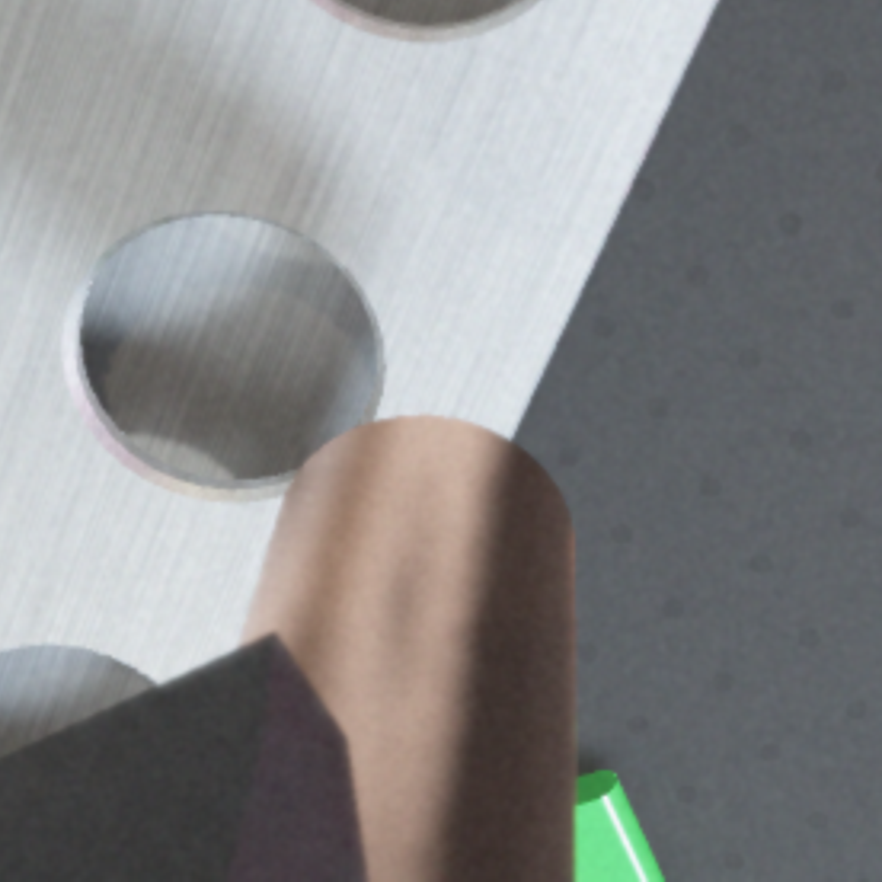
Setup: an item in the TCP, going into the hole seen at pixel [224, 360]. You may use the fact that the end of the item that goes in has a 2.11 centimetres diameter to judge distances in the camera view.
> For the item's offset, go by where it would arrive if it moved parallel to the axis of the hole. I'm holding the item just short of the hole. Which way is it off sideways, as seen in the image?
Right.
